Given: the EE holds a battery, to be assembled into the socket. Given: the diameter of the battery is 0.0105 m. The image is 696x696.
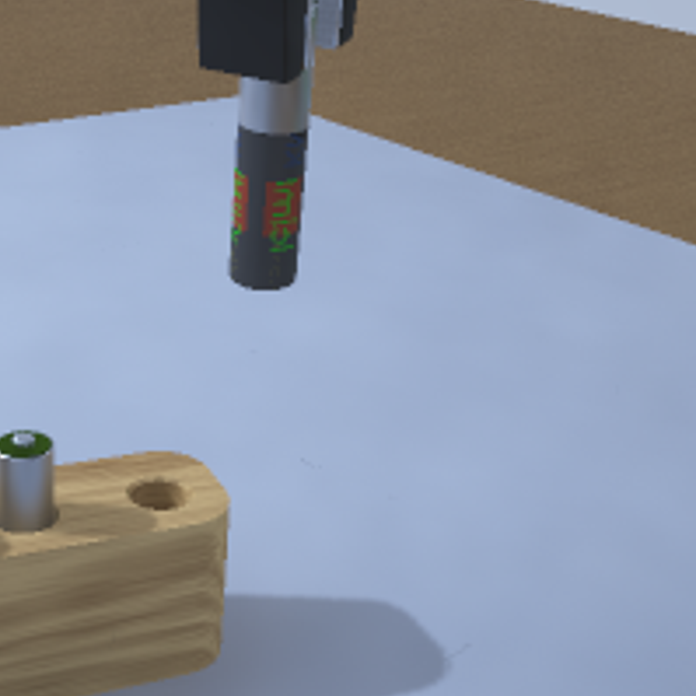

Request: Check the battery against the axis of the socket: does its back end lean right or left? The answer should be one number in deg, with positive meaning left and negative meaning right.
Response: 0.0

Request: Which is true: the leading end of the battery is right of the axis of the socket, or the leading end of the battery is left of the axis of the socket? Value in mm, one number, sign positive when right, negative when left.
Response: 15.2

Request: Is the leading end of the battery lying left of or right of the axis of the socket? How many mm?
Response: Right, 15.2 mm

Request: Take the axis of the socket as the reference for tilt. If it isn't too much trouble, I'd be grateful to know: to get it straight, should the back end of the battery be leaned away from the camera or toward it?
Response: Away

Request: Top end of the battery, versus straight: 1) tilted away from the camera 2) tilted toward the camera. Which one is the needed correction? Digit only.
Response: 1

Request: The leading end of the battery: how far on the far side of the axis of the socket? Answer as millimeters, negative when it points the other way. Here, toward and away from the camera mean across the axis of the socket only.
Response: -19.6

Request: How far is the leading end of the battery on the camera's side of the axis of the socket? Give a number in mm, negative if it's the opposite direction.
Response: 19.6
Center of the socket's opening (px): [160, 492]
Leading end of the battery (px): [262, 277]
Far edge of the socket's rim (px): [161, 478]
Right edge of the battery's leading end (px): [294, 279]
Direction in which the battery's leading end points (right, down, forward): [-0.06, 0.89, 0.46]
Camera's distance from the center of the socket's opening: 25.5 cm
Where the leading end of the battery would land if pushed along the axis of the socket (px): [243, 555]
